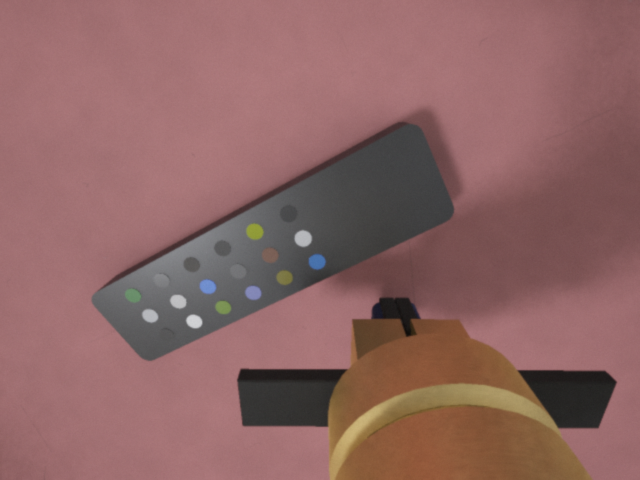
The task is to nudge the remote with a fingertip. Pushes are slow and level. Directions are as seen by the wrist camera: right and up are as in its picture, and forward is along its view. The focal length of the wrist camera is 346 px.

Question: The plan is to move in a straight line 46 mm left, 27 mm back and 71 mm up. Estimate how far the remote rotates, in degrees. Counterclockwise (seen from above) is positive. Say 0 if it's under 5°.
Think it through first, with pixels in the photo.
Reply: The push goes from (392, 313) to (290, 149).
In the photo, it goes mostly up.
The center of mass is at (265, 251).
The push's line passes right of the center of mass.
Pushing up, right of the center of mass, turns it counterclockwise.
Answer: 42
